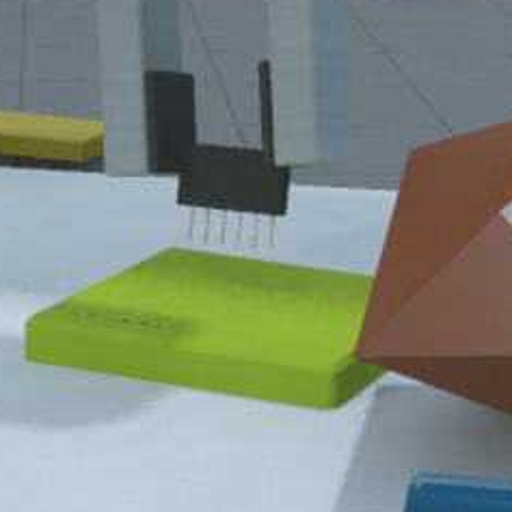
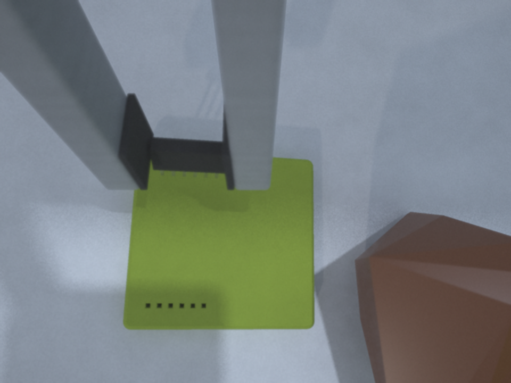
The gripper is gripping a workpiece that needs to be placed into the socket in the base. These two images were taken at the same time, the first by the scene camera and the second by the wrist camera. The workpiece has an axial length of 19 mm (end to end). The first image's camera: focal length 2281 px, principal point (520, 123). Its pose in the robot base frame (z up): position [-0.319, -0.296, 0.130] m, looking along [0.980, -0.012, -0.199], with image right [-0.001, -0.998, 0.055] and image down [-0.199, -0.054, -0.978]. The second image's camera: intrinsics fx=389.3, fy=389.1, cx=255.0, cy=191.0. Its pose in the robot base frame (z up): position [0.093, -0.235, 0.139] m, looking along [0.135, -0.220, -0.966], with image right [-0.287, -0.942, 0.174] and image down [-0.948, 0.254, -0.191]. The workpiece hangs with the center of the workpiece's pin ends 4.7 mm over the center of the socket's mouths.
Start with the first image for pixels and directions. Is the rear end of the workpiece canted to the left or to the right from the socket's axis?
Right
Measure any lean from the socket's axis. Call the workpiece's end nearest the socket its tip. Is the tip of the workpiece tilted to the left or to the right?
The tip is tilted to the left.
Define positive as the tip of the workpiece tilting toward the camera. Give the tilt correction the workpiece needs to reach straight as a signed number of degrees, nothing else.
-12
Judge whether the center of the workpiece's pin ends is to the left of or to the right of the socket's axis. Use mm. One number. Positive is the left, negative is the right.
-20
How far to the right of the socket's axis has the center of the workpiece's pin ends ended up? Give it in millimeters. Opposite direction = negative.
20
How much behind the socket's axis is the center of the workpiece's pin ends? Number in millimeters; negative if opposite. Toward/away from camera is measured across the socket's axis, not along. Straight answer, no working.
37
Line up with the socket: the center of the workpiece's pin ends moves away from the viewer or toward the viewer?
Toward
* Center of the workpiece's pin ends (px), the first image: (227, 244)
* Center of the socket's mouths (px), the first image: (118, 319)
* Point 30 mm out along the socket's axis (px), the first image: (122, 159)
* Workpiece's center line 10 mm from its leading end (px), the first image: (232, 194)
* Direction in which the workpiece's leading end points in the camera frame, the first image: [-0.10, 0.99, -0.01]
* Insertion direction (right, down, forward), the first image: [-0.06, 0.98, 0.20]
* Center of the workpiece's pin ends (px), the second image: (189, 175)
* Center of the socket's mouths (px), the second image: (176, 305)
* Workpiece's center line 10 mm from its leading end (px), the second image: (189, 161)
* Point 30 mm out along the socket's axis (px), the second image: (173, 316)
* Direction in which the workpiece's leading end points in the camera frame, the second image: [-0.15, 0.40, 0.91]
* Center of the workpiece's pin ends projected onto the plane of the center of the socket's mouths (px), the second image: (189, 178)
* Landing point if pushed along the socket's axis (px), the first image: (226, 267)
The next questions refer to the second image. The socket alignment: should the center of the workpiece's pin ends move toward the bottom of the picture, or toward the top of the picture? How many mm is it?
42 mm down
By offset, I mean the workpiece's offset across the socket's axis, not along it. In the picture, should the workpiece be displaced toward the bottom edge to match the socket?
Yes
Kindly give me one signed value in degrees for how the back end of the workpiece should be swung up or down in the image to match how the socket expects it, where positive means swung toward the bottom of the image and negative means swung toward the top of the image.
+12°
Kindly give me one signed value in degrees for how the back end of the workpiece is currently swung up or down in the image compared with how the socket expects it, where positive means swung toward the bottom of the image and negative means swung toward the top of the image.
-12°
